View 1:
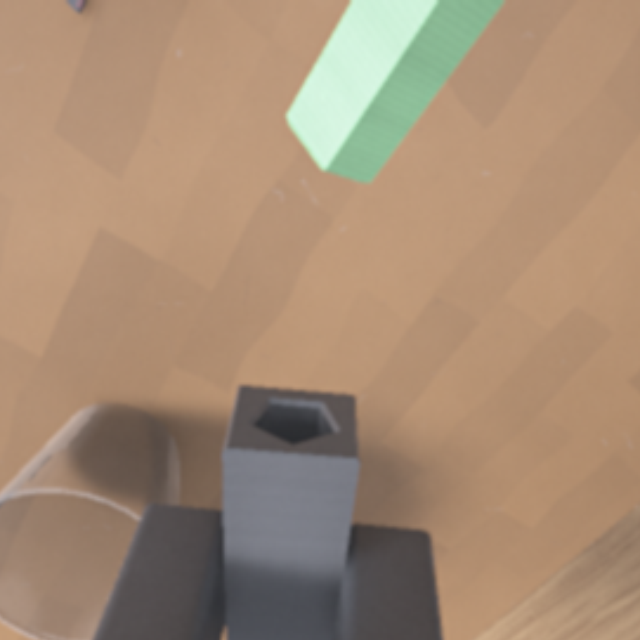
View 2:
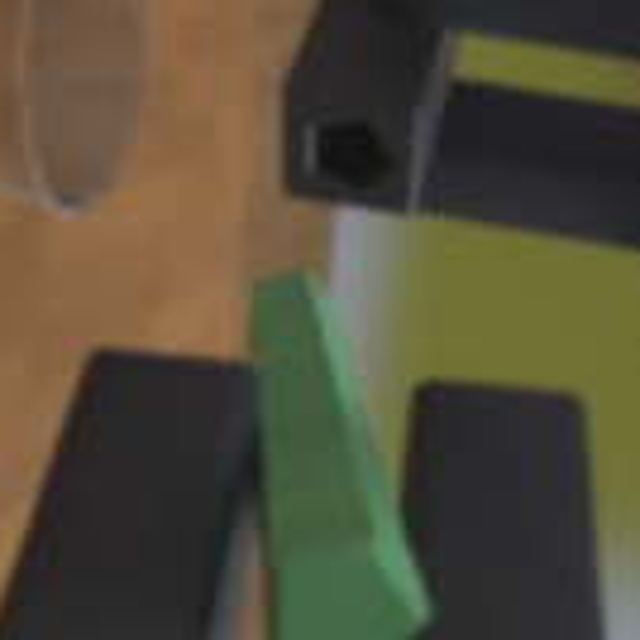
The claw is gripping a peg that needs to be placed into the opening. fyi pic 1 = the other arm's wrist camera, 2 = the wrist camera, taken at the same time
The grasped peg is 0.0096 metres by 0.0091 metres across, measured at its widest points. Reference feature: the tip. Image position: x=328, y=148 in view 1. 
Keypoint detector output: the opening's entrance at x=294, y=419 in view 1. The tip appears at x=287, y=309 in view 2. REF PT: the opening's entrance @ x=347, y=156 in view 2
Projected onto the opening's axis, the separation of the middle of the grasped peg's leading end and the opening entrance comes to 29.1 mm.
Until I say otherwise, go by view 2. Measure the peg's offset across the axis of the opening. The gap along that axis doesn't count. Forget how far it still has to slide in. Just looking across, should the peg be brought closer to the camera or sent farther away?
farther away

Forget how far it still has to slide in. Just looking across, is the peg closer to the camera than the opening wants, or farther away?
closer

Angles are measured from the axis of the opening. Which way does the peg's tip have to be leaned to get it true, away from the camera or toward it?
Toward

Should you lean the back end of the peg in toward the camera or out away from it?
away

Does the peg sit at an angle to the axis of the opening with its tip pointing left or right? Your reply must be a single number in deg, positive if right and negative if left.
-7

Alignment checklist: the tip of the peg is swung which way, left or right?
left

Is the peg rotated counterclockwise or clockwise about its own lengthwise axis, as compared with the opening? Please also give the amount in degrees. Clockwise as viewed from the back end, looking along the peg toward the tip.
1° clockwise
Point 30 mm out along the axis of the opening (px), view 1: x=313, y=136
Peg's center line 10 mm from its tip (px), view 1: x=395, y=45
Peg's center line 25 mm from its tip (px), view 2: x=299, y=377
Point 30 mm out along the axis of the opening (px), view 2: x=288, y=325
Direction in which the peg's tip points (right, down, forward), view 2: [-0.10, -0.34, 0.93]
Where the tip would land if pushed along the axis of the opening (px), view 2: x=346, y=146
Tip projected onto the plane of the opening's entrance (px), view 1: x=306, y=419
